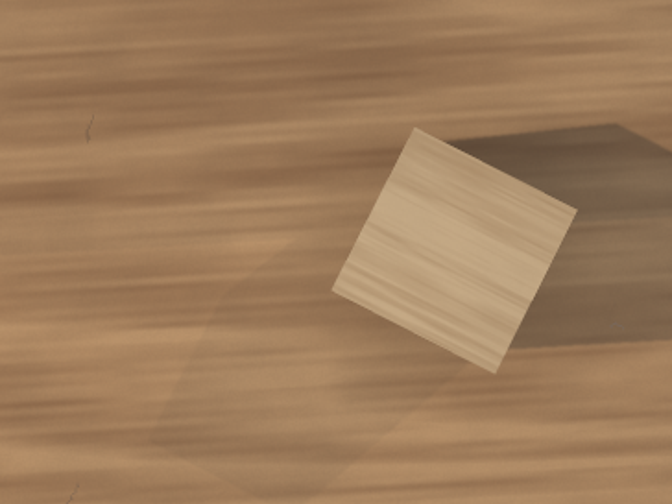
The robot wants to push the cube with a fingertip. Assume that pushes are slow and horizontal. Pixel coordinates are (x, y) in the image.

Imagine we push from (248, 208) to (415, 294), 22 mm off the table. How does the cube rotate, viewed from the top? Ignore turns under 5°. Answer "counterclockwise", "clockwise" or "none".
counterclockwise
